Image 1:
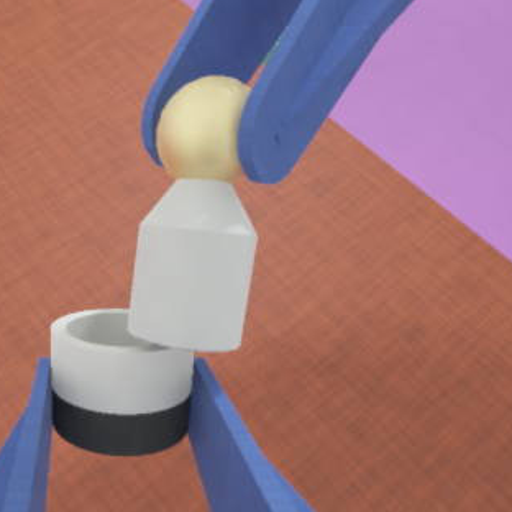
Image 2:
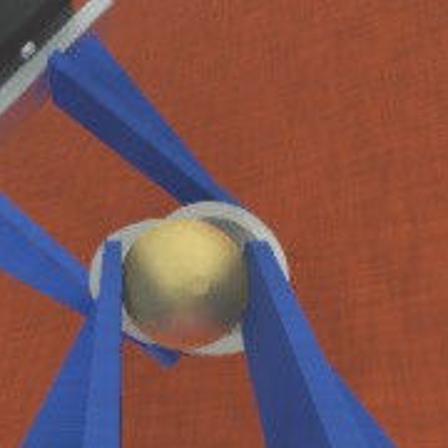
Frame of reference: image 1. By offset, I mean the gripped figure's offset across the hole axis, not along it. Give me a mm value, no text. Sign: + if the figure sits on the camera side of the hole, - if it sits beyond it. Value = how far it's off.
11.4
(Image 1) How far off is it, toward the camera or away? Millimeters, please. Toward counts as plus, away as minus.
+11.4 mm
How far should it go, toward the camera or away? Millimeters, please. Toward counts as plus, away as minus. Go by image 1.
-11.4 mm
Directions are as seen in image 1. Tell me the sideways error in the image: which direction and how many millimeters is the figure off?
Right, 15.2 mm
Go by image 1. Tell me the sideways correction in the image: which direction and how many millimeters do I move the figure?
Left, 15.2 mm
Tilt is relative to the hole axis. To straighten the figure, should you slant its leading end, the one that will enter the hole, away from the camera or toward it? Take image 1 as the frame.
away
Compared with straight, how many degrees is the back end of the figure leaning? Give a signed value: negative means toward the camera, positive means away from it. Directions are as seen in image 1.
+6°
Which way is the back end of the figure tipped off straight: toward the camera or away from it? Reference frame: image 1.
The back end is tipped away from the camera.
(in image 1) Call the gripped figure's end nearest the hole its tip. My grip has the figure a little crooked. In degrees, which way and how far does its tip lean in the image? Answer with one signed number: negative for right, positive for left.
5°
